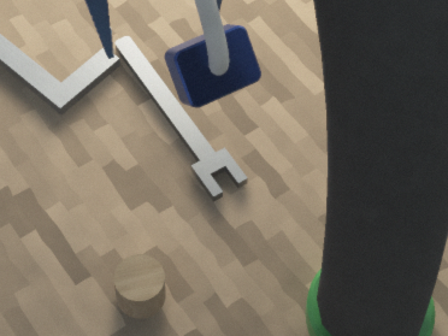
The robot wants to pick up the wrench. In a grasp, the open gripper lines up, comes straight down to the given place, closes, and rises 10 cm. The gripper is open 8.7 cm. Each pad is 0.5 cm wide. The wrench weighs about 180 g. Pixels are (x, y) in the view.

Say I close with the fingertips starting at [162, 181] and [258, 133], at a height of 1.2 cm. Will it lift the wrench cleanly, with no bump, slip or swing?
No.
